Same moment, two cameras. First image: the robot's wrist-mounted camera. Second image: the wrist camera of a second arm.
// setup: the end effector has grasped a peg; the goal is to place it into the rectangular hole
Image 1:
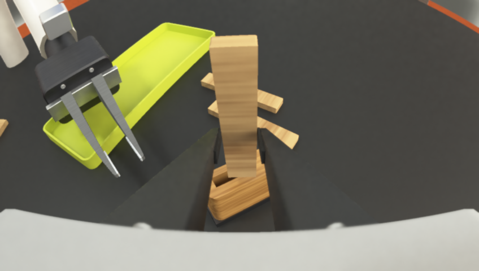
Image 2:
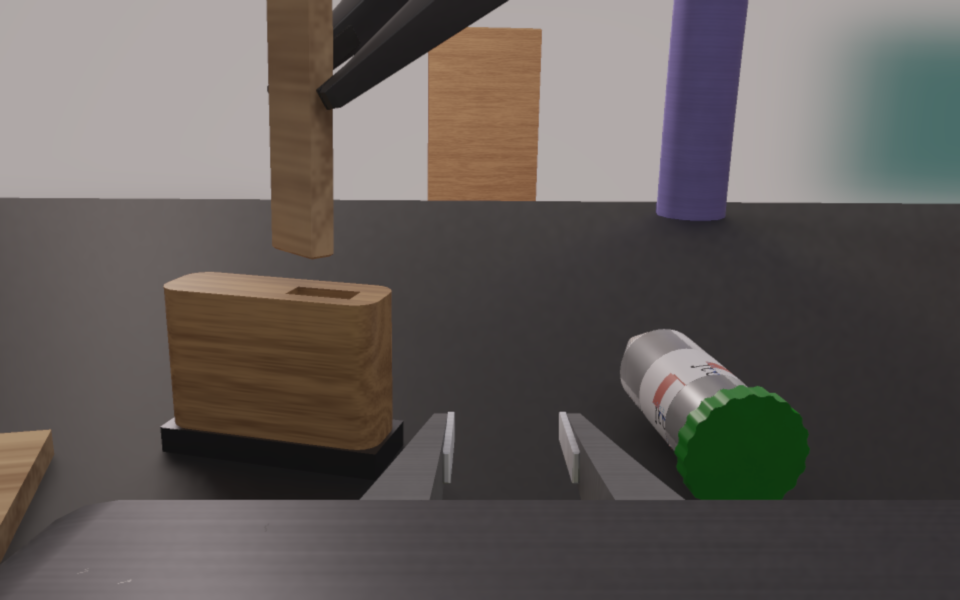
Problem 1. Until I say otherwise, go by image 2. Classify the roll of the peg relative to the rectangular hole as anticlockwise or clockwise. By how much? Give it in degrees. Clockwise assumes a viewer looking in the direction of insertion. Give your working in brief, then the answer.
Across its tip, its midline runs from (293, 254) to (311, 251)
Matched to the rectangular hole, that would run from (297, 254) to (307, 250)
So it's rolled about 29° clockwise
Answer: clockwise, 29°

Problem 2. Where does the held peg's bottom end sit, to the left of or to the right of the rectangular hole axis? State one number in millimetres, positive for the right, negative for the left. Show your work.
Tip at (302, 252), rectangular hole at (323, 292)
Gap along the axis ≈ 9.3 mm
Pushed straight in, it lands at (303, 284)
Its miss has a component of 19.3 px to the left
Scale that way ≈ 3.59 px/mm
Offset = 19.3 / 3.59 = 5.4 mm
Answer: -5.4

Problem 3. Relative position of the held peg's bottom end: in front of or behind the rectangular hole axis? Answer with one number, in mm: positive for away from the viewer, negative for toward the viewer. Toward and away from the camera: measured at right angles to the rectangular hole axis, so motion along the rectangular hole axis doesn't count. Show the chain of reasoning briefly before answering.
Image 2: tip at (302, 252), rectangular hole at (323, 292)
Image 1: tip at (242, 172), rectangular hole at (225, 177)
Let g be the gap along the axis, d the offset away from image 2's camera, and s the offset to the right in image 2
s ≈ -5.4 mm
In image 2 it looks 11.7 mm out along the axis: 0.97 g + 0.26 d = 11.7
In image 1 it looks 1.6 mm out along the axis: 0.5 g - 0.61 d - 0.62 s = 1.6
Solving: g = 9.3 mm, d = 10.5 mm
Answer: 10.5
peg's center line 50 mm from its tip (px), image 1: (239, 124)
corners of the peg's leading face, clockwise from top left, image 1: (229, 169), (254, 168), (255, 176), (229, 176)
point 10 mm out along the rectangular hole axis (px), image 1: (224, 169)
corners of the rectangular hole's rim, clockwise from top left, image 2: (284, 293), (298, 286), (361, 291), (349, 299)
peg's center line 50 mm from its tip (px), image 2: (299, 72)
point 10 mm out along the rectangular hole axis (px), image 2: (322, 257)
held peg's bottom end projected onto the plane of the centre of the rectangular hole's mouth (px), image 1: (242, 179)

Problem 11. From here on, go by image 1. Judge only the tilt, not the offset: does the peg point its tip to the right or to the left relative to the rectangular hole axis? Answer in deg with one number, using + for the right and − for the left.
1

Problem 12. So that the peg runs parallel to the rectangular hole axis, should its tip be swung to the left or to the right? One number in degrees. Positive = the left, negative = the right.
1
